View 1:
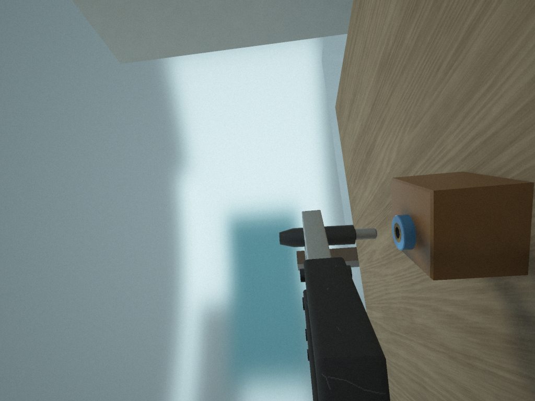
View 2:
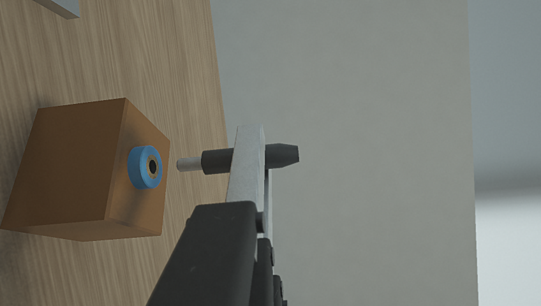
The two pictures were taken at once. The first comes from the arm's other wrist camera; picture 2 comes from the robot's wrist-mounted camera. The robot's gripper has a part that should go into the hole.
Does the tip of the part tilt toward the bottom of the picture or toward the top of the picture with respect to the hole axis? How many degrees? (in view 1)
1.1° down
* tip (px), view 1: (376, 233)
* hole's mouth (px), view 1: (397, 232)
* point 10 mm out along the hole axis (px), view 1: (376, 234)
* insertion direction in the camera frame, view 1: [0.99, -0.08, -0.09]
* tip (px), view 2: (178, 165)
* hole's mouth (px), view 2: (152, 166)
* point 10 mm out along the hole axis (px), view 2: (176, 164)
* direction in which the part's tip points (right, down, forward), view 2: [-0.99, 0.10, 0.07]
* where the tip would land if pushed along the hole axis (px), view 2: (153, 167)
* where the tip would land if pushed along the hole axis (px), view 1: (397, 231)
